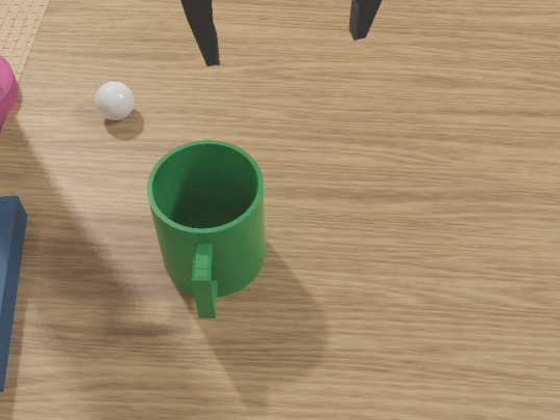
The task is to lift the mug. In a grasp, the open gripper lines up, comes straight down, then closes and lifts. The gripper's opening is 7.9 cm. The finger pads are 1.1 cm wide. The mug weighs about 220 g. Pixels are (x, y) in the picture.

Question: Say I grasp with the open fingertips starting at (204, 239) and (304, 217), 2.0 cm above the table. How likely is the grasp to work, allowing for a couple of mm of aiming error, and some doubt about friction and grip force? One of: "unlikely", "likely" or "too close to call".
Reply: likely
